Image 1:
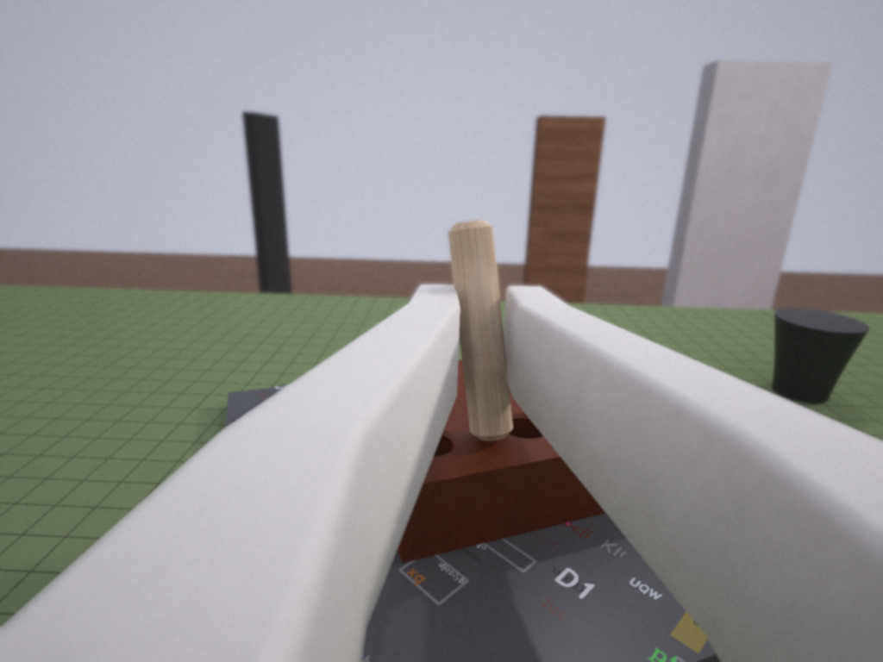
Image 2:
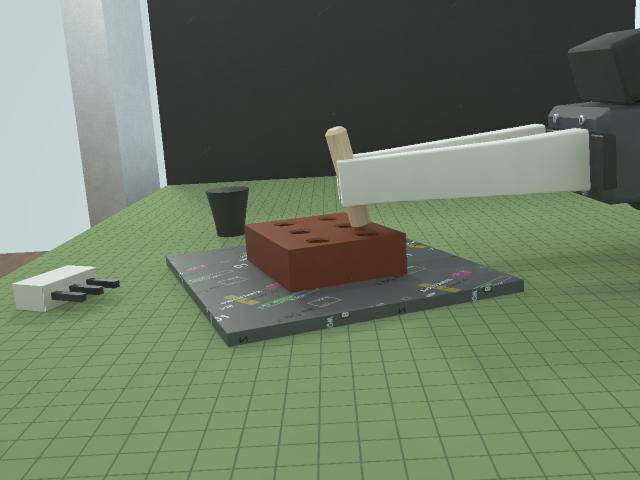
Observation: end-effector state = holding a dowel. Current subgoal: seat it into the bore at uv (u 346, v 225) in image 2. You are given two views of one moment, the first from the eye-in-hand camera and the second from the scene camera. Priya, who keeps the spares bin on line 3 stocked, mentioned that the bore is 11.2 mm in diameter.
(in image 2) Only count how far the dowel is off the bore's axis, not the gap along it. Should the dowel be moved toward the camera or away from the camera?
away from the camera
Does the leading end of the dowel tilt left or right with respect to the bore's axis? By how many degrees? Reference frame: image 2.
12 deg right
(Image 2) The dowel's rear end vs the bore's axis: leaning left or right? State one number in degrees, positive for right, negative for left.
-12
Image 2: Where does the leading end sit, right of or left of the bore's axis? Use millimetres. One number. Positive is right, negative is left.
7.9
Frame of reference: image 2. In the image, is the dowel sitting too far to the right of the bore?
Yes
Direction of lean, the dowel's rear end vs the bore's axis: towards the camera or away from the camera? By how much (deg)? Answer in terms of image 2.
9 deg towards
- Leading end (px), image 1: (492, 435)
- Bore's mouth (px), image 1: (524, 425)
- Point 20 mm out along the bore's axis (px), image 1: (530, 355)
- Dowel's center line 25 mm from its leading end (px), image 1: (481, 337)
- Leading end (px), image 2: (361, 225)
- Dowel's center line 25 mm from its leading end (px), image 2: (349, 181)
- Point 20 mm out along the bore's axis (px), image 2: (344, 188)
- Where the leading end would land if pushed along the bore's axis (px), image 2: (361, 227)
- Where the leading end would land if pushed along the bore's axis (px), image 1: (491, 439)
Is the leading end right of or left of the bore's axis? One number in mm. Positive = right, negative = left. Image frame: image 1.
-8.0
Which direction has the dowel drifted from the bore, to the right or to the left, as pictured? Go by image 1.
It has drifted to the left.
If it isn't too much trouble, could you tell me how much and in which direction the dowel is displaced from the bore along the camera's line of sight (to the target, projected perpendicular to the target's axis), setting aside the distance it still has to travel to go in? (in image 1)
8.8 mm toward the camera
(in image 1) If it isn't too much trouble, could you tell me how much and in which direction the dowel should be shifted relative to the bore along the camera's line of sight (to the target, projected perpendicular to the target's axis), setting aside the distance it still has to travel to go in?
8.8 mm away from the camera
